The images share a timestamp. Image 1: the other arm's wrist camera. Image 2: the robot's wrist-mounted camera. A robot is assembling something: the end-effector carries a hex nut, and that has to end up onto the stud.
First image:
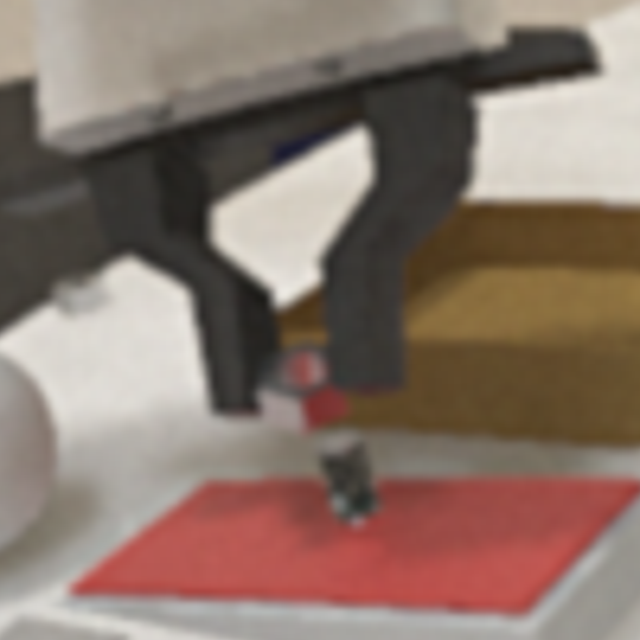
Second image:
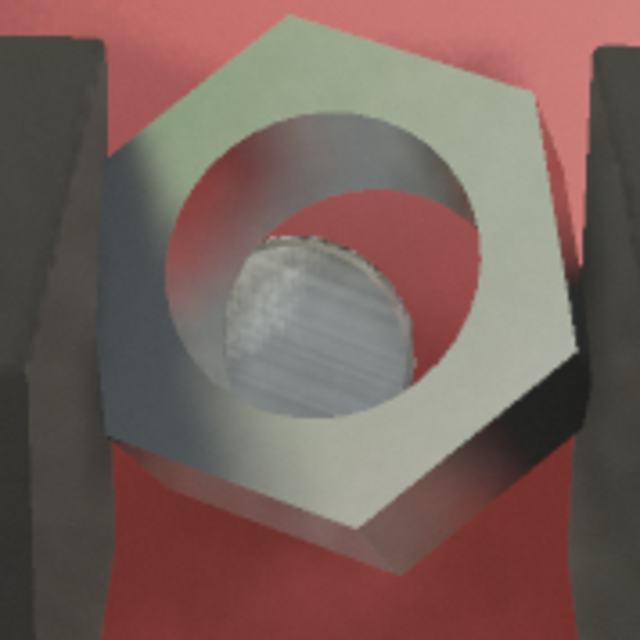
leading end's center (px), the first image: [308, 405]
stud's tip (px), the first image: [337, 441]
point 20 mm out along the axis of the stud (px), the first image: [310, 347]
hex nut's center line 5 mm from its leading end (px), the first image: [304, 384]
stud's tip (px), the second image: [291, 360]
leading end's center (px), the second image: [368, 329]
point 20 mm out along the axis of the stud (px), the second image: [280, 386]
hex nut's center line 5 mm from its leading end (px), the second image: [341, 291]
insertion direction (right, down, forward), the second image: [-0.02, 0.05, 1.00]
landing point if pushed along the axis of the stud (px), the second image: [366, 322]
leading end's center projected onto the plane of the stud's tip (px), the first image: [321, 447]
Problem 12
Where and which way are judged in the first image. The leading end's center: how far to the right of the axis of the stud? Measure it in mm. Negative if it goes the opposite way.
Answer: -3.3
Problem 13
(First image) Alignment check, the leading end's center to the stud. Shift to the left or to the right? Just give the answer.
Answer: right
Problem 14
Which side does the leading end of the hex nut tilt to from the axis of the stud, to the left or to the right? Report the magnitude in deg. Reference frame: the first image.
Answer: 4° left
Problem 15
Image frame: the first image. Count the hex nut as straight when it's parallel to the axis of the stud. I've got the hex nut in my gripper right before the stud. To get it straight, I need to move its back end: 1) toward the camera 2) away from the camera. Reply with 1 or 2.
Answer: 2
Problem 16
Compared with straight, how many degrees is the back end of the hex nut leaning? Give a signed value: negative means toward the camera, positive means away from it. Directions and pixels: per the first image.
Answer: -20°
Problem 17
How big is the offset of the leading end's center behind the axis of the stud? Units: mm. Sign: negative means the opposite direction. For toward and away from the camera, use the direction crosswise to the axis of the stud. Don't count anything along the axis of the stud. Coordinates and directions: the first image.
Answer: -0.3
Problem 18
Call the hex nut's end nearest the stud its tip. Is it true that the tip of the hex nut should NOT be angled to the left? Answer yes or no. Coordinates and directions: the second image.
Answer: no
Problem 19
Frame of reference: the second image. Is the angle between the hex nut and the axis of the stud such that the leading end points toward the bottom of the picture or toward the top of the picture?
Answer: down
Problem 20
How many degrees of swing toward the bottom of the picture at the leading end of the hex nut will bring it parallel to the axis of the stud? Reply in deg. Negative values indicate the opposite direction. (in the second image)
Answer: -17
